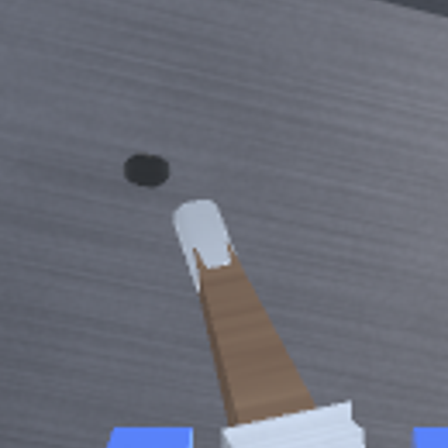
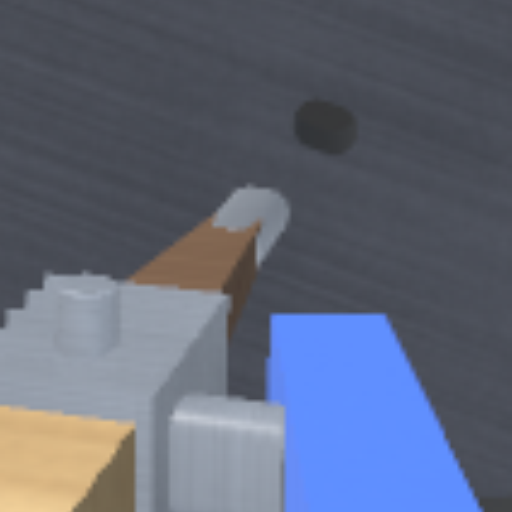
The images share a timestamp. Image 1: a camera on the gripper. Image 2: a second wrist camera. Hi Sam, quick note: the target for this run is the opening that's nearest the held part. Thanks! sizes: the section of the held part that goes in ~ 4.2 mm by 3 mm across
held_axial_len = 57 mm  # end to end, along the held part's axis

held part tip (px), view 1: (195, 213)
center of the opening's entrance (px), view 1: (146, 170)
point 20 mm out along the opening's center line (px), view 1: (152, 302)
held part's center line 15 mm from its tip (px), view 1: (236, 326)
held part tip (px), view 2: (259, 209)
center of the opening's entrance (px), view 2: (325, 127)
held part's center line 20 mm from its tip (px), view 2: (182, 310)
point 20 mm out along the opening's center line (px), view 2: (321, 225)
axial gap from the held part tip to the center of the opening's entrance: 11 mm
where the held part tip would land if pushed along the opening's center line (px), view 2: (266, 156)
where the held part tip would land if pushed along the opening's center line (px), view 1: (188, 147)

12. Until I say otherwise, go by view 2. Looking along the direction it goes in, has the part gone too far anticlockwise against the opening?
Yes

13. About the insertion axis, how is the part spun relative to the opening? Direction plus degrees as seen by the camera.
CCW 18°

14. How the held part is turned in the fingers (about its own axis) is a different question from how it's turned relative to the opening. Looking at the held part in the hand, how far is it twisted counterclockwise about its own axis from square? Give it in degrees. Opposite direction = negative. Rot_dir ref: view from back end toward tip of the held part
-1

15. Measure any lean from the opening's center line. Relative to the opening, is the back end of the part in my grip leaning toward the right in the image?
No

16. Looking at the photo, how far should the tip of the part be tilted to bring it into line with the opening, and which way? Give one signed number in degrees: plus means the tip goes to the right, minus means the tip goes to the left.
-10°

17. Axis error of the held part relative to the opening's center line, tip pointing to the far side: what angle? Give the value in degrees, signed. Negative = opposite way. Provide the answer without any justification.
+2

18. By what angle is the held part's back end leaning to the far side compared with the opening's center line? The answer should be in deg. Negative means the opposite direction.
-2

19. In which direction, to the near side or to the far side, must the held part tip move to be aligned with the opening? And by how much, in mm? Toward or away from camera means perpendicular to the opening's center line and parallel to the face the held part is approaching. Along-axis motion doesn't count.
near side, 3 mm

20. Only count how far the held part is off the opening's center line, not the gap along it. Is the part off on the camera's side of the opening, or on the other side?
the other side

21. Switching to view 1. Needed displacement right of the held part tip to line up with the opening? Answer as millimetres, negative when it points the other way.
-4

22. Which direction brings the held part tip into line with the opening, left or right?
left
